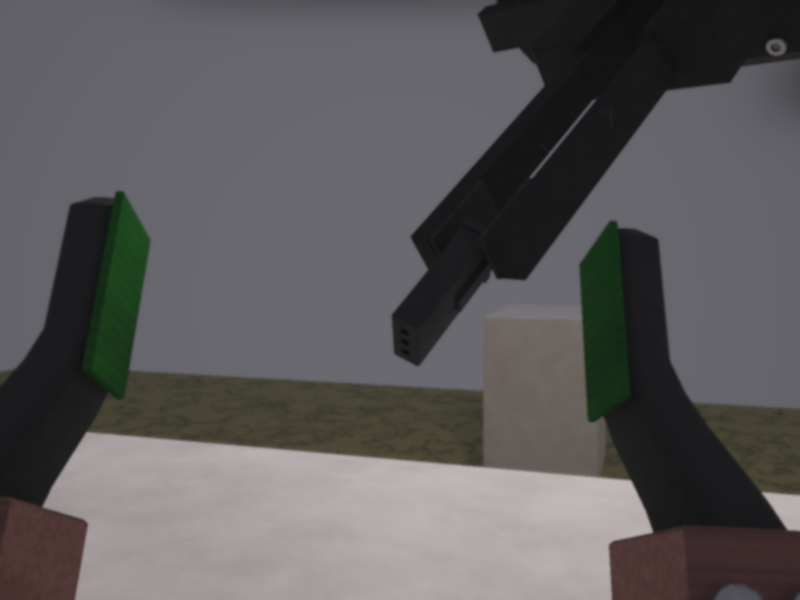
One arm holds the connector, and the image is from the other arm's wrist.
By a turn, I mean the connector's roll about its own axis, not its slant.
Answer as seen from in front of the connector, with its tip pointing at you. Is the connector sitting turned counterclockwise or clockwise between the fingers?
Clockwise
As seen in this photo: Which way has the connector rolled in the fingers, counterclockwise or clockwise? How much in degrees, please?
Clockwise, 29.6°
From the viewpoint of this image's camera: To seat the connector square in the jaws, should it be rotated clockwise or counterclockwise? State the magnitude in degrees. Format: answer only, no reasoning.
Counterclockwise, 29.6°
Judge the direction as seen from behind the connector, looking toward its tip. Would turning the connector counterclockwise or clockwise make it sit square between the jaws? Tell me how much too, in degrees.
Clockwise, 29.6°
